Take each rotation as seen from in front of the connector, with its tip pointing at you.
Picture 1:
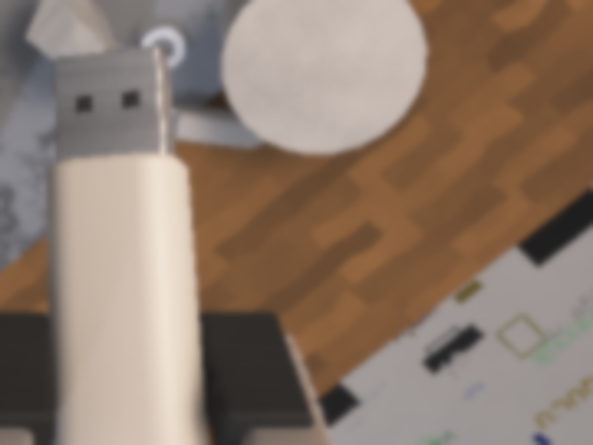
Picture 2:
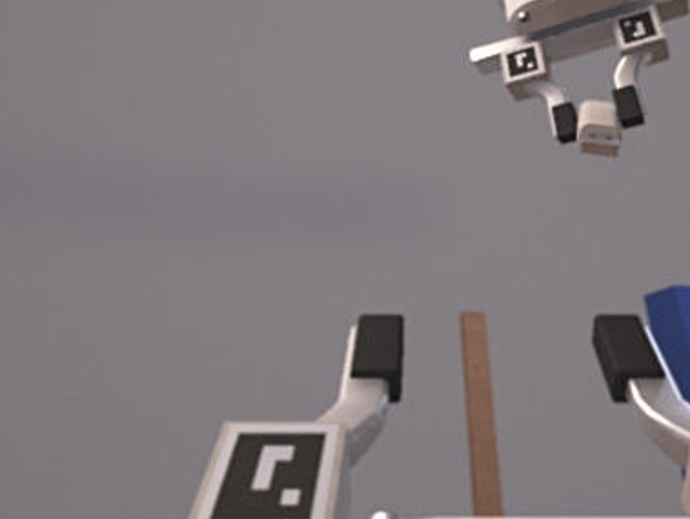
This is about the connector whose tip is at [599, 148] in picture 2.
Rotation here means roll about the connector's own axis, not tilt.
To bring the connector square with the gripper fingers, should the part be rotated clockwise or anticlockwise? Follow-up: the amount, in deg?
23° anticlockwise

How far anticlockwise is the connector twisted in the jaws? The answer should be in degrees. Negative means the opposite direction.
-23
